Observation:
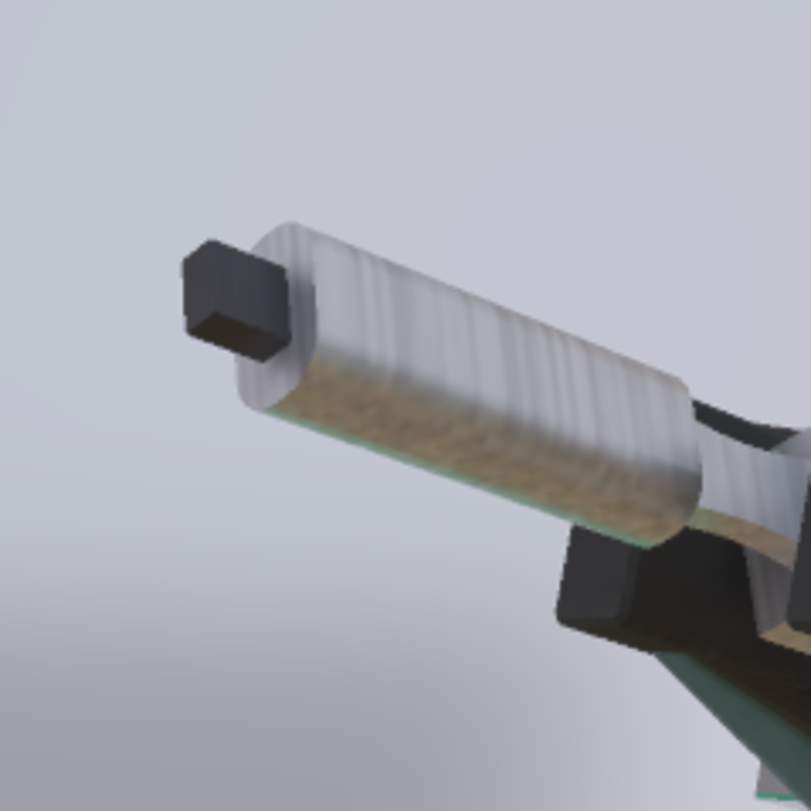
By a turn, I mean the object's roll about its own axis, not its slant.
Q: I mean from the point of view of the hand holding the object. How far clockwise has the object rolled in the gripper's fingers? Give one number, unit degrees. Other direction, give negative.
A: 24.7

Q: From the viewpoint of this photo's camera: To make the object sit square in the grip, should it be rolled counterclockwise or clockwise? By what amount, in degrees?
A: 24.7° clockwise
